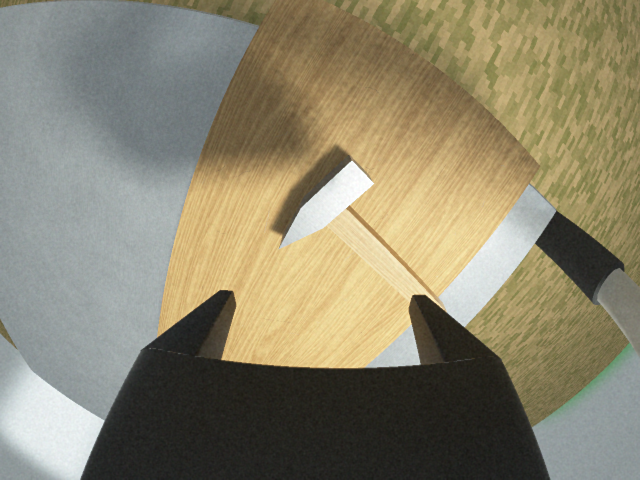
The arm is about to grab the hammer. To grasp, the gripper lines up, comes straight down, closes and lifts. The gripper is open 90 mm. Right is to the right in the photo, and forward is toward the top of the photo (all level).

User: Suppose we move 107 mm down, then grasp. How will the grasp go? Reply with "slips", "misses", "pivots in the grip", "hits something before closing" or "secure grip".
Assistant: secure grip

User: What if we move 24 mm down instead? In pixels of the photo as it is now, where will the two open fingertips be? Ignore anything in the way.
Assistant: (245, 271) and (400, 274)

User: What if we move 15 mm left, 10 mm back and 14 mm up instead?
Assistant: (204, 328) and (382, 337)

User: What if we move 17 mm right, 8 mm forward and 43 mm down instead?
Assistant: (277, 243) and (420, 246)
